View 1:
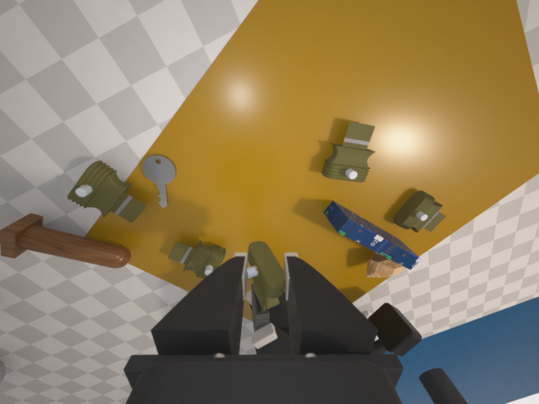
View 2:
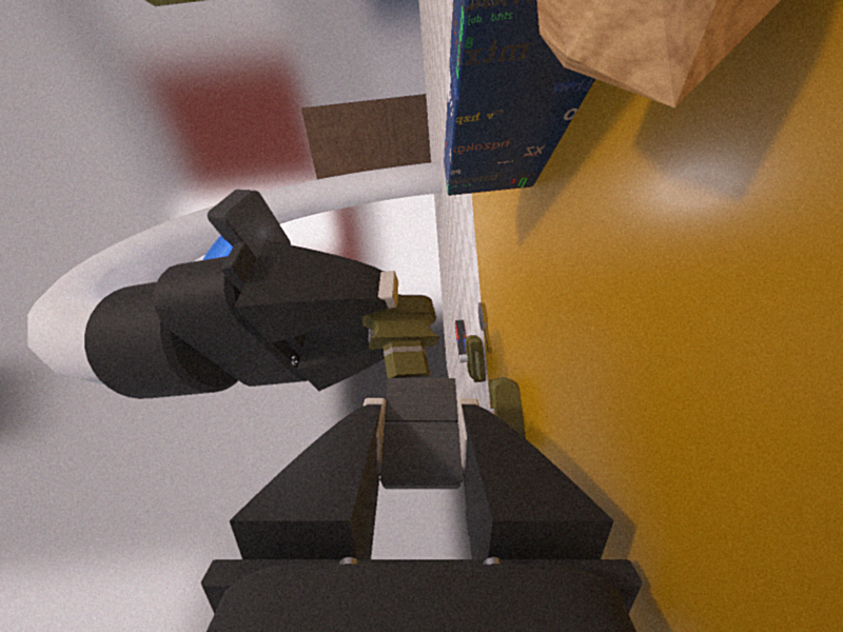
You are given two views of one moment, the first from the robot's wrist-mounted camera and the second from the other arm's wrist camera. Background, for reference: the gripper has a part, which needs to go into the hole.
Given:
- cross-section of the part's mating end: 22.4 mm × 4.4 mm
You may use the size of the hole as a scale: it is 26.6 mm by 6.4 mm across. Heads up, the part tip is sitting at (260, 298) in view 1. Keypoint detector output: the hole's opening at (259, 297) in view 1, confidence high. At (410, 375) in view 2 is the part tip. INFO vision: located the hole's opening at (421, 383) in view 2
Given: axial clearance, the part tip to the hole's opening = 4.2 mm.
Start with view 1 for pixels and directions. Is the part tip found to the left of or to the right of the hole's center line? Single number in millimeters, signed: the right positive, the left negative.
0.7

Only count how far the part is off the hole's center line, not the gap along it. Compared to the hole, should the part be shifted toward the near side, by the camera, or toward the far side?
Toward the far side, 5.2 mm.

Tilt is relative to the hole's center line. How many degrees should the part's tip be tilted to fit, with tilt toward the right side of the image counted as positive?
5°

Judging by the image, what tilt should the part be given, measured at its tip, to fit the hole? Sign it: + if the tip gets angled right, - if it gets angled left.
5°

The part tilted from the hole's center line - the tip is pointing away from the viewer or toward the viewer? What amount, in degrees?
Away, 10°

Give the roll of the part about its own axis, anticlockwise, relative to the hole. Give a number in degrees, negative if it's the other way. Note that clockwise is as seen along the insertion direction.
15

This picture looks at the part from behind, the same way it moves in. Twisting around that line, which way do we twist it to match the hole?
Clockwise.

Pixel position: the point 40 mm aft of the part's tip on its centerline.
(265, 266)

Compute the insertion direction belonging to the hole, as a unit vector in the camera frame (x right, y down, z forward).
[-0.01, 0.92, 0.40]

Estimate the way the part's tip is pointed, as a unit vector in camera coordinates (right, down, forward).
[-0.12, 0.83, 0.55]

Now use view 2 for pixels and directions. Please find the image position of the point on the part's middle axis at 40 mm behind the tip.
(398, 310)

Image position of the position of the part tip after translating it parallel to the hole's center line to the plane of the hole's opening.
(410, 383)

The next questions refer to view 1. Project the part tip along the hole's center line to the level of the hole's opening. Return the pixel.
(260, 302)
